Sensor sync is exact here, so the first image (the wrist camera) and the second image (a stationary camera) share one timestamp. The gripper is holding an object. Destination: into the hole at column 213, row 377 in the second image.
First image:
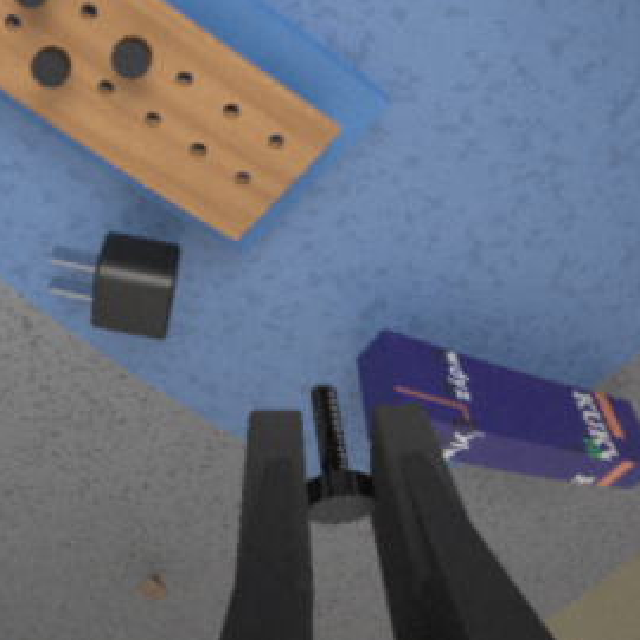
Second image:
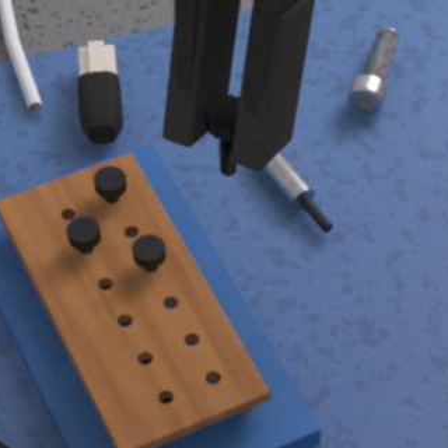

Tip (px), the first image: (322, 390)
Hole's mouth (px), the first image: (276, 141)
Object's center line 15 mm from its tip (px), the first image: (335, 475)
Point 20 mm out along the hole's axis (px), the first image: (277, 184)
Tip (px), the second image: (228, 169)
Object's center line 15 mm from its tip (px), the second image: (227, 128)
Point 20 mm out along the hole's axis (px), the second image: (210, 336)
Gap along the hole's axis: 84.6 mm
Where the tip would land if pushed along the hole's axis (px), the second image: (237, 373)
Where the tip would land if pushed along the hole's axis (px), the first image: (297, 127)
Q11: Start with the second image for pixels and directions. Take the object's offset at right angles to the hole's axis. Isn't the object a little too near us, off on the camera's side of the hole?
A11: No
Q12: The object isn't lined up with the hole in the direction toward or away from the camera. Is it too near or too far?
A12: Too far
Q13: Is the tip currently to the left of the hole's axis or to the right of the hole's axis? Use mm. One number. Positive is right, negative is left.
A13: 6.8
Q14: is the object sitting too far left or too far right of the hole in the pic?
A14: too far right
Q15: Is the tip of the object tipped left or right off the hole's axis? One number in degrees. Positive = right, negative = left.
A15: -0.7
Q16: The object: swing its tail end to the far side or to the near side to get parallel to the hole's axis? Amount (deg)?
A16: 5.2° to the far side
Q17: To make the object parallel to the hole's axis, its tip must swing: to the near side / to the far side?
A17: Near side
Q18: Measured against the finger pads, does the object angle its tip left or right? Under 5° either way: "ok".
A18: ok
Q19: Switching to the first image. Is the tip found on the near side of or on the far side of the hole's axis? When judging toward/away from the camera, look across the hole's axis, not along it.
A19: Near side
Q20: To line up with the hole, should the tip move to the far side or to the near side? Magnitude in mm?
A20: 3.9 mm to the far side
